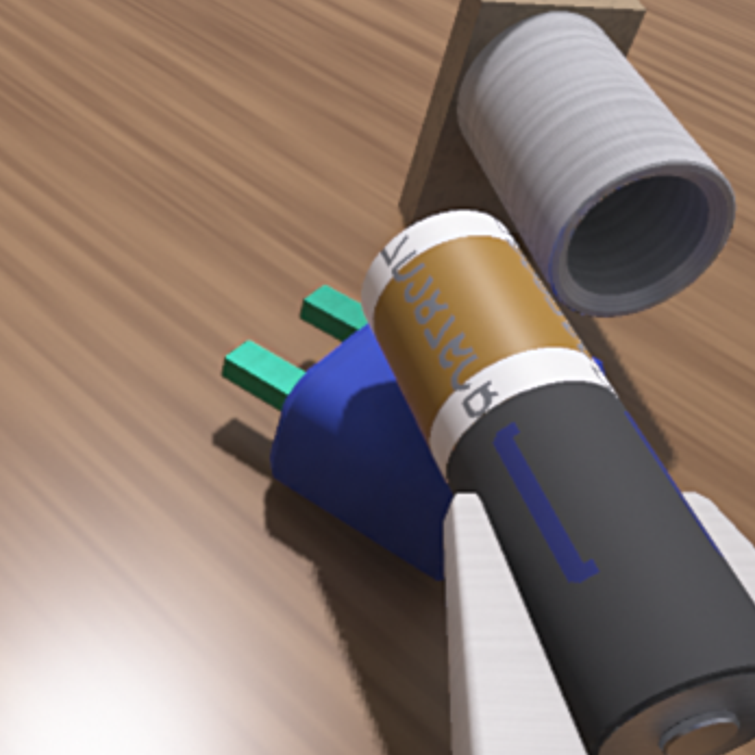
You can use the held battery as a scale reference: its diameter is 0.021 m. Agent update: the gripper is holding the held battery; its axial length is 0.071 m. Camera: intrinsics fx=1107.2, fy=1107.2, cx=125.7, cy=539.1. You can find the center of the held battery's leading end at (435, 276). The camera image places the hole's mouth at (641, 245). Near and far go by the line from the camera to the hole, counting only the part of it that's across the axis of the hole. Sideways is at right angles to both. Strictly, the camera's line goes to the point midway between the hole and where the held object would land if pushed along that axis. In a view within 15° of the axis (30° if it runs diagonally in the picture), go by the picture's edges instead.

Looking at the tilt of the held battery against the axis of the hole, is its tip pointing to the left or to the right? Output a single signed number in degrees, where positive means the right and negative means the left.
-3
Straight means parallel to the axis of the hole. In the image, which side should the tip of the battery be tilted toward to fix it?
Right
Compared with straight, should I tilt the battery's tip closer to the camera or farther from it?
Farther from the camera.
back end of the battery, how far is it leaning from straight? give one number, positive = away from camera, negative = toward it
+5°
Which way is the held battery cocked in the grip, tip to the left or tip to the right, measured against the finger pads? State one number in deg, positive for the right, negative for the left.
-7
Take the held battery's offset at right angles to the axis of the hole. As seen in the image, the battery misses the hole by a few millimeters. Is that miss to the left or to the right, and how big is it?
To the left, 26 mm
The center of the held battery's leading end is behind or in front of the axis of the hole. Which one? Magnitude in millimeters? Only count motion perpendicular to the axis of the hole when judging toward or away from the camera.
33 mm in front
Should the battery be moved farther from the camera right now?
Yes
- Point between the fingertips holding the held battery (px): (572, 503)
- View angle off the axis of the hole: 44 deg
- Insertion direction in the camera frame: [-0.09, -0.75, 0.66]
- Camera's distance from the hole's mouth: 19.6 cm
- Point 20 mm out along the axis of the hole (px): (697, 324)
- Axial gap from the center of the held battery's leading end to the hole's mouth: 20 mm
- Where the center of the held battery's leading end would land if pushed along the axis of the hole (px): (398, 197)
